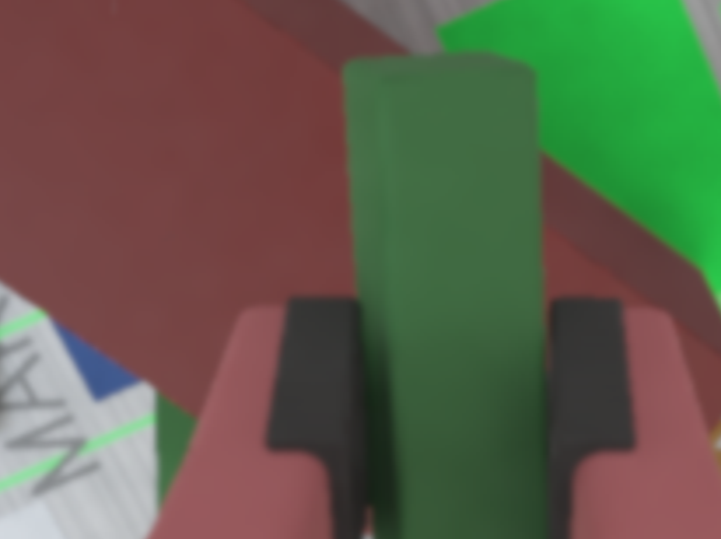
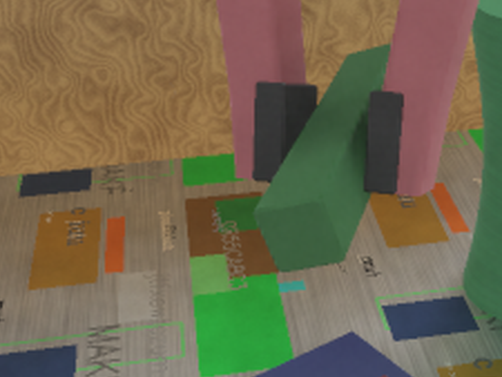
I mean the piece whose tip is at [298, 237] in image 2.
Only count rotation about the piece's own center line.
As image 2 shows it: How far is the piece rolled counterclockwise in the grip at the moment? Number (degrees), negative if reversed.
17.3
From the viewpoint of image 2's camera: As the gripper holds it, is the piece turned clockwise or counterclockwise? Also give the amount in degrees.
Counterclockwise, 17.3°
